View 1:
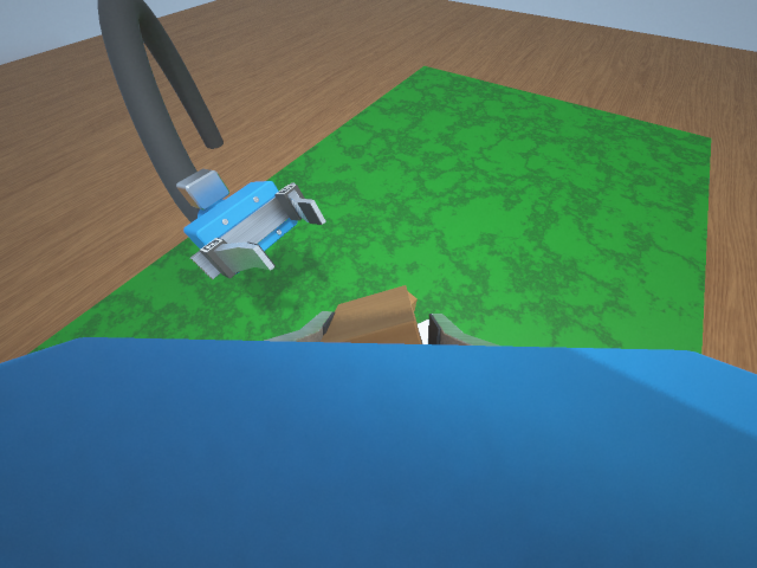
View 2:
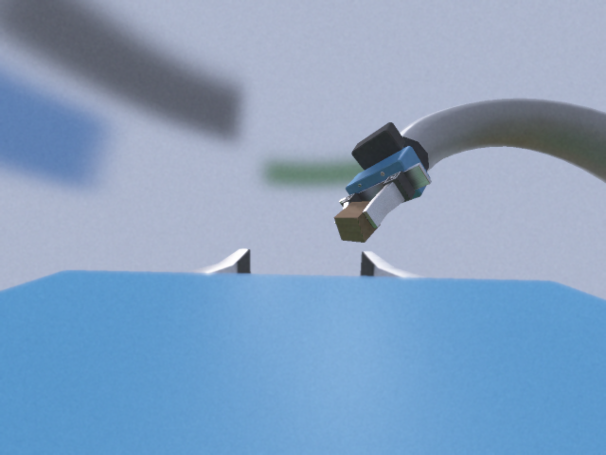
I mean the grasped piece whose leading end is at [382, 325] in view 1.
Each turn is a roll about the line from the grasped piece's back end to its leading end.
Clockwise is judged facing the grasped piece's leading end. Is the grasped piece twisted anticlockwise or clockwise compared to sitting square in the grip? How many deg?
18.1 deg clockwise
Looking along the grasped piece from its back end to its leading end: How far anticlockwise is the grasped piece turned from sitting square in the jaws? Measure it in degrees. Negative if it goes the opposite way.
18.1
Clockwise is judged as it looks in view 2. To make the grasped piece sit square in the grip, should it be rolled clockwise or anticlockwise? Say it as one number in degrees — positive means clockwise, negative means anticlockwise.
-18.1
